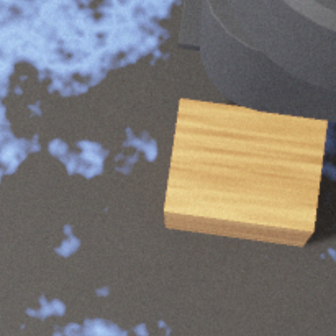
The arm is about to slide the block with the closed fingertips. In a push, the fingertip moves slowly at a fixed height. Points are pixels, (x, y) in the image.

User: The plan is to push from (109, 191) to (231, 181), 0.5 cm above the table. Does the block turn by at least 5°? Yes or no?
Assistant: No

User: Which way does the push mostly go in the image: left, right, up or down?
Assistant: right
